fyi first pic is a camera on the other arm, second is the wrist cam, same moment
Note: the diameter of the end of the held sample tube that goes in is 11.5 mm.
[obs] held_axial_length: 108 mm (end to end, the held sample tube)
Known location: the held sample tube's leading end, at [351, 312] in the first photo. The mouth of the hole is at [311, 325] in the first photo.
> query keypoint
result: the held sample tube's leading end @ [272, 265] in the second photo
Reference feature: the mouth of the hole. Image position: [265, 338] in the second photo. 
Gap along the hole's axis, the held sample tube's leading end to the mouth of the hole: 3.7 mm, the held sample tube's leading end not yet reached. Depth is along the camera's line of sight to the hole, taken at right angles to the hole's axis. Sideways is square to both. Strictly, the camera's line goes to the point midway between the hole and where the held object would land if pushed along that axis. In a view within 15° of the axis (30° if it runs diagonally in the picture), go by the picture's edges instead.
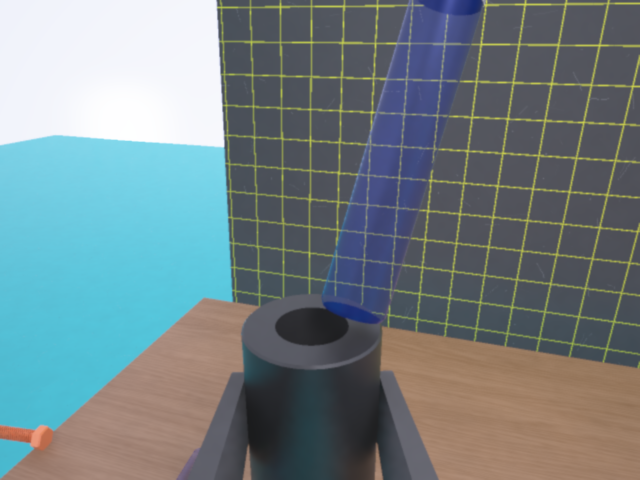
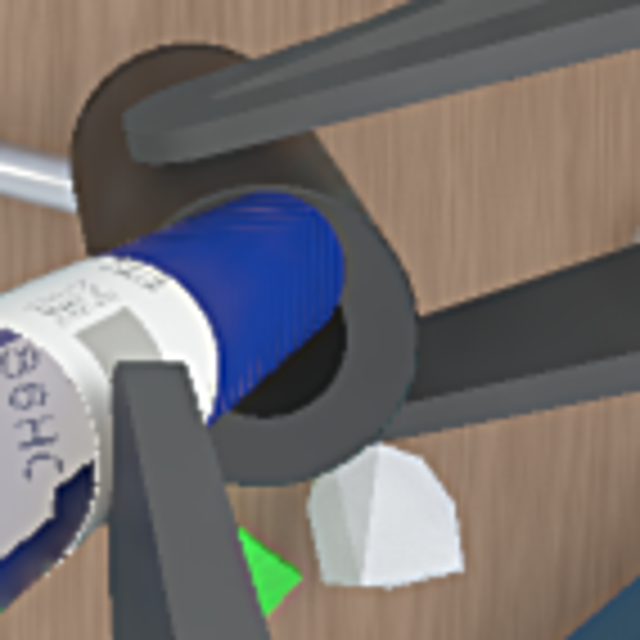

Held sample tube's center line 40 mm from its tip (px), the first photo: [422, 81]
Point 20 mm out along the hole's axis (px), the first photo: [311, 218]
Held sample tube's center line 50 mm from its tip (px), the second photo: [126, 357]
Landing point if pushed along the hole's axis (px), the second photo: [265, 250]
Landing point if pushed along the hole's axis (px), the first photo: [351, 330]

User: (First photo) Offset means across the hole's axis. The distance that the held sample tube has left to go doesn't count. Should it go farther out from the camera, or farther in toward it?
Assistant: Farther out from the camera, 1.8 mm.

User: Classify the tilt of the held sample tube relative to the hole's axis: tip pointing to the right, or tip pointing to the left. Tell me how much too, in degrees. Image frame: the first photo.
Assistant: Left, 15.9 deg

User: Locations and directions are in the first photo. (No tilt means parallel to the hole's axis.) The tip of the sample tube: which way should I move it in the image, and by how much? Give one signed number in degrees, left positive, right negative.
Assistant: -15.9°

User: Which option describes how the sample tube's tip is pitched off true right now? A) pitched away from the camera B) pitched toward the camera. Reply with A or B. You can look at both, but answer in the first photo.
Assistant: B

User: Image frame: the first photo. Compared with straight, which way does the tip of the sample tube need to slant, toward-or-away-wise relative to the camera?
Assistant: Away from the camera
